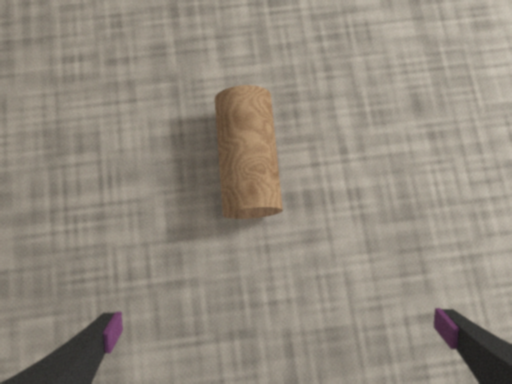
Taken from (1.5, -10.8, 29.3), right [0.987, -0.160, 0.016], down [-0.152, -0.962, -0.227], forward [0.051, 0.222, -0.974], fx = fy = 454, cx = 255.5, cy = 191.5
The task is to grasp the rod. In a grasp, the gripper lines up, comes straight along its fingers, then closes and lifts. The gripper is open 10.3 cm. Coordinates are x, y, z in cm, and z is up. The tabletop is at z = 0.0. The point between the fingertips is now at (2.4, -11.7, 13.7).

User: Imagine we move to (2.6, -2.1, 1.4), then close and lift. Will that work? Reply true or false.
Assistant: true

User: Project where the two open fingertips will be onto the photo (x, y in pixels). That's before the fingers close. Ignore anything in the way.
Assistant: (164, 157) and (324, 157)

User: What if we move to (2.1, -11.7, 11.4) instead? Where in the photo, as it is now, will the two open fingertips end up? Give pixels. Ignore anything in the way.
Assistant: (132, 318) and (403, 315)

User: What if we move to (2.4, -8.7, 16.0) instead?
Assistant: (92, 221) and (439, 219)

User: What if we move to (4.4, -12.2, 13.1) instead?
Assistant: (189, 326) and (487, 323)

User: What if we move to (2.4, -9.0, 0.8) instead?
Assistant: (175, 266) and (340, 265)

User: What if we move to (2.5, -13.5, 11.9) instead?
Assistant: (145, 369) and (430, 365)

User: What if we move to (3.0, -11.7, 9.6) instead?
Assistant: (164, 313) and (409, 310)

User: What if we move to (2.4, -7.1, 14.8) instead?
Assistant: (100, 179) and (412, 177)

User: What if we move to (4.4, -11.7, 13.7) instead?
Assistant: (183, 310) and (491, 307)
